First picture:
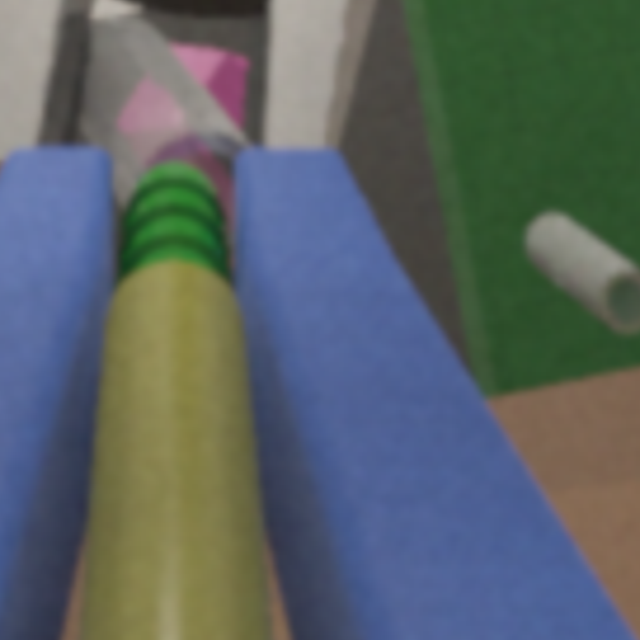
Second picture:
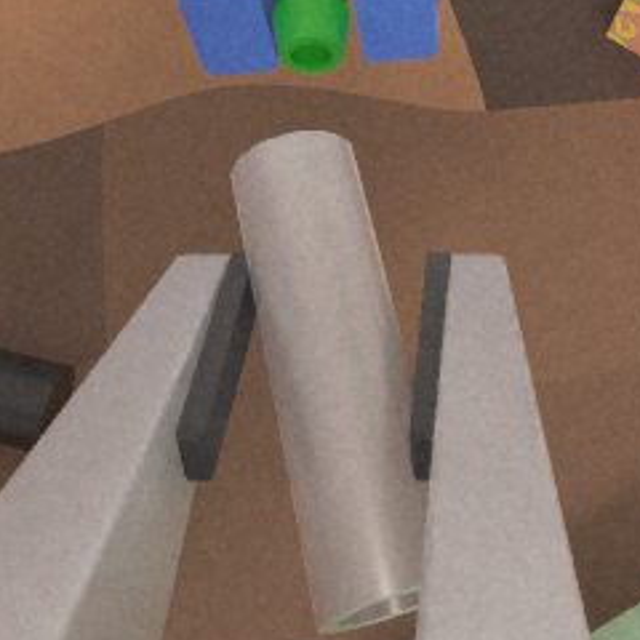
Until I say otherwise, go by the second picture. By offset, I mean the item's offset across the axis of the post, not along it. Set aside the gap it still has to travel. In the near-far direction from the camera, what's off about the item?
It's too far from the camera.
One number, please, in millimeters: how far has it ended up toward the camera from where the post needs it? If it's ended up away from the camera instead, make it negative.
-4.5 mm
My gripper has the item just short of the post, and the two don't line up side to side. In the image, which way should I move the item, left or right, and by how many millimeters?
Right, 1.9 mm
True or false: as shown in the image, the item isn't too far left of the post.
False
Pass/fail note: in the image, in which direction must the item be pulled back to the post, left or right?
Right
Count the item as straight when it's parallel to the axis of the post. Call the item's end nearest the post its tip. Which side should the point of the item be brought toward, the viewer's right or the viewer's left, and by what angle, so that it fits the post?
The viewer's right, 12°
